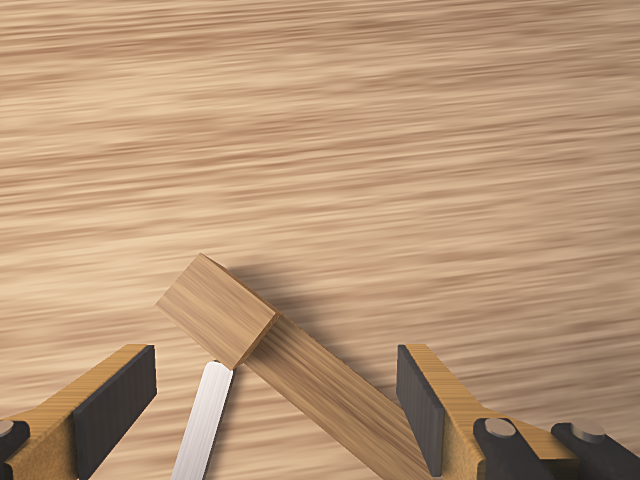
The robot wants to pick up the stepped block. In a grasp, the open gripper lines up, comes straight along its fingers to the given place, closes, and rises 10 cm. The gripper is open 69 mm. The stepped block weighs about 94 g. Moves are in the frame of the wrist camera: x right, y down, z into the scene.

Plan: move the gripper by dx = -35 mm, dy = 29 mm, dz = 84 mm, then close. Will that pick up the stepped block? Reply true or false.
false

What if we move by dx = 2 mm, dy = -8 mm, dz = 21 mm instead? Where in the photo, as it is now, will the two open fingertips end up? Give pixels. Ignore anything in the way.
[191, 322] and [389, 323]

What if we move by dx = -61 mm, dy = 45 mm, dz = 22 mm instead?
[15, 473] and [212, 472]
